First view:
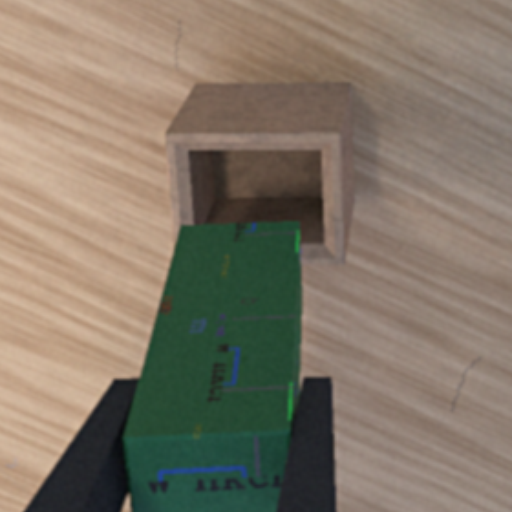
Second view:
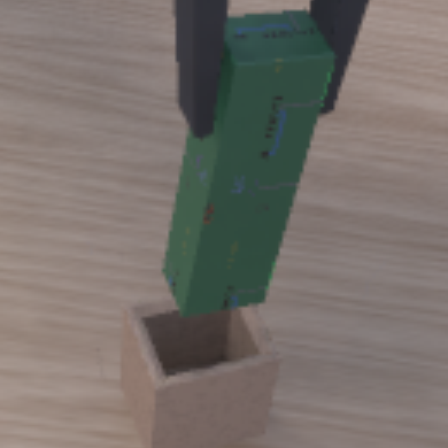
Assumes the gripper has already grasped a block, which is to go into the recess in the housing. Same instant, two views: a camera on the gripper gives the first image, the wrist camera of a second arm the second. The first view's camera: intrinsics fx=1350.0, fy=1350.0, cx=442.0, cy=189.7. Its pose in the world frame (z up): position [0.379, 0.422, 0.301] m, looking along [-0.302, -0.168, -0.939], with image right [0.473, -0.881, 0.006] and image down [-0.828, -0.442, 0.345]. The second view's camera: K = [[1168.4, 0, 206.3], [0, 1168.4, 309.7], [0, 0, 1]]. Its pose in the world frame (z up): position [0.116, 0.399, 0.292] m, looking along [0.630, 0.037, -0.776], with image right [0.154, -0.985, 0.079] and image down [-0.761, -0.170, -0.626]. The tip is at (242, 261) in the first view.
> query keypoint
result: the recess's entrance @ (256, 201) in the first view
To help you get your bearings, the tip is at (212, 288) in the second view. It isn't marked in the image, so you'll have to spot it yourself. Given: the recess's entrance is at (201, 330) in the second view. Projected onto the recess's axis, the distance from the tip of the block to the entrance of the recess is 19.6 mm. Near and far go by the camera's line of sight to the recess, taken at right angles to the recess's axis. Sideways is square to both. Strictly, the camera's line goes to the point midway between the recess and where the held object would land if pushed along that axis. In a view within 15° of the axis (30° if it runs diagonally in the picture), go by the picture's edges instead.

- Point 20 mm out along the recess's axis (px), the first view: (241, 244)
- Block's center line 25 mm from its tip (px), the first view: (233, 325)
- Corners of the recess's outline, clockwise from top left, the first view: (186, 153), (320, 153), (324, 248), (193, 249)
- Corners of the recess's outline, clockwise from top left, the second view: (142, 312), (234, 291), (261, 349), (165, 372)
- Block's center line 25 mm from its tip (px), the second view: (231, 209)
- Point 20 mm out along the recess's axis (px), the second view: (208, 276)
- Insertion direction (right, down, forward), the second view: [-0.08, 0.63, 0.78]
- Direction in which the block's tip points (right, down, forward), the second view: [-0.15, 0.64, 0.75]
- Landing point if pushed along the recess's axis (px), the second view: (205, 341)
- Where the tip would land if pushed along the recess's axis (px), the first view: (257, 218)
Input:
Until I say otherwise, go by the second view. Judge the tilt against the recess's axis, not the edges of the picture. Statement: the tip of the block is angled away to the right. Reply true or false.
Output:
false
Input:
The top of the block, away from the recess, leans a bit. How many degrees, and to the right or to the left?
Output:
4° to the right
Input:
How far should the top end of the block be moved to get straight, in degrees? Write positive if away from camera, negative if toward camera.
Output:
-2°
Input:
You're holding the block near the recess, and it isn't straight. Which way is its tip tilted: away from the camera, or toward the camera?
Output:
toward
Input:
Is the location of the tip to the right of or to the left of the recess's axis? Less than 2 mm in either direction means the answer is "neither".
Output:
neither
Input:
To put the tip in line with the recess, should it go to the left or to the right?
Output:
Left
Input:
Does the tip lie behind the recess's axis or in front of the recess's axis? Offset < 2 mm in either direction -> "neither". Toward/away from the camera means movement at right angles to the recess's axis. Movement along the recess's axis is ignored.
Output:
In front
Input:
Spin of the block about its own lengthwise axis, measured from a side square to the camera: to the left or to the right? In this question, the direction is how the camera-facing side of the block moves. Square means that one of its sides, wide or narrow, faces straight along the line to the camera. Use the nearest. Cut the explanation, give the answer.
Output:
Right
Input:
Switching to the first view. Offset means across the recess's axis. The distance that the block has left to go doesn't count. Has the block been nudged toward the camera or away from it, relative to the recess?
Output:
Away from it
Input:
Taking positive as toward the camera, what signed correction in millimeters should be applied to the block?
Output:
+3.0 mm
